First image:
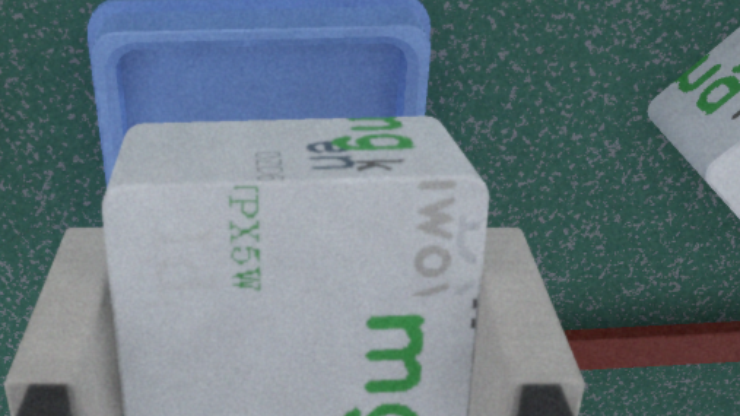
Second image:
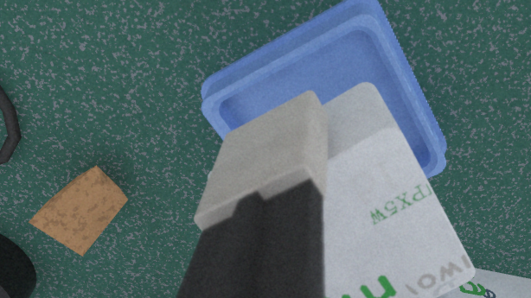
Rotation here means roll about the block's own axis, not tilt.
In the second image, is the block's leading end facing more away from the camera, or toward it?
Away

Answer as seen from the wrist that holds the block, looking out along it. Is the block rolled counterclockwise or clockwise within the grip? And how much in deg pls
1° counterclockwise
